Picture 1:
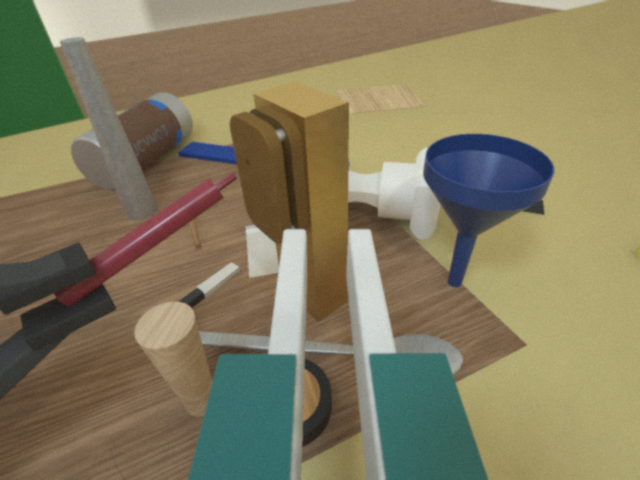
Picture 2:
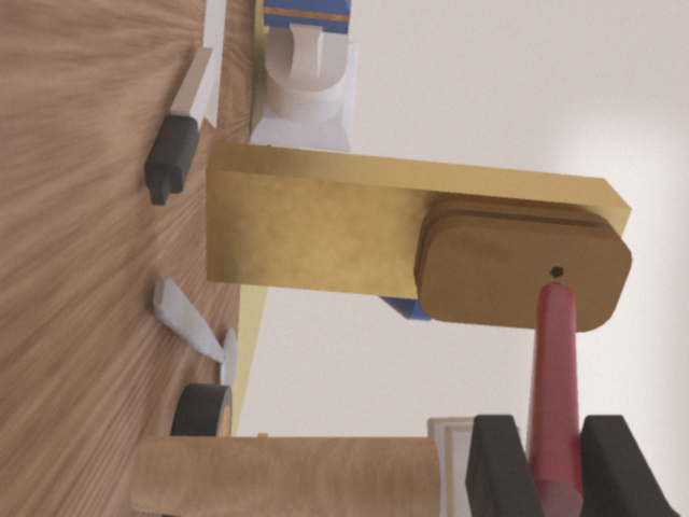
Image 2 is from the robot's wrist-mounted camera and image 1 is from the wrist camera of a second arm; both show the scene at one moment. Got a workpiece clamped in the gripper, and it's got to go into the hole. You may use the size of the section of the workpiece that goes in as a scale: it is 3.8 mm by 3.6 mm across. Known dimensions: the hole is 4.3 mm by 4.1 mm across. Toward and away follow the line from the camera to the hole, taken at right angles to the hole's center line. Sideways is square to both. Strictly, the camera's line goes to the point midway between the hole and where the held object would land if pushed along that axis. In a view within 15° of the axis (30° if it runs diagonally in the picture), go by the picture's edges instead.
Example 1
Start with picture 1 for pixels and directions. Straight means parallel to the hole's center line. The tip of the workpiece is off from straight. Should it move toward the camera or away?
away
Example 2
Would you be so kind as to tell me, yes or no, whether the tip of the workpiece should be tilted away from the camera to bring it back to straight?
Yes
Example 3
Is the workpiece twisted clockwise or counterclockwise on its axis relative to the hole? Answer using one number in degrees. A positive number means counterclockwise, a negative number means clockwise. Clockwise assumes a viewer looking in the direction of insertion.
3
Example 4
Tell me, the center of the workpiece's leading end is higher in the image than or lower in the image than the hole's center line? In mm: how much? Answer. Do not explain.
lower, 2 mm
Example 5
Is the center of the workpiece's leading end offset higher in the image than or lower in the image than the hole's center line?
lower
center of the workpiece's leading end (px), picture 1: (234, 175)
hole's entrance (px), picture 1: (248, 163)
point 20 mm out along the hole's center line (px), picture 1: (207, 179)
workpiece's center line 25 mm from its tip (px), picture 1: (186, 208)
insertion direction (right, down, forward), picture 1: [0.78, -0.42, 0.46]
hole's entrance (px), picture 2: (556, 272)
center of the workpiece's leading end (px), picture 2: (555, 287)
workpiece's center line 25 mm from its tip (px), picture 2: (554, 330)
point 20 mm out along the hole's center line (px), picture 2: (579, 312)
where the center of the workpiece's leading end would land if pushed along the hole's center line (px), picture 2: (547, 272)
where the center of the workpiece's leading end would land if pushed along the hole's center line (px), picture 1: (249, 169)
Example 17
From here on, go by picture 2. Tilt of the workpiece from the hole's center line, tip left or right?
right
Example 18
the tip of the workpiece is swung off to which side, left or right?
right
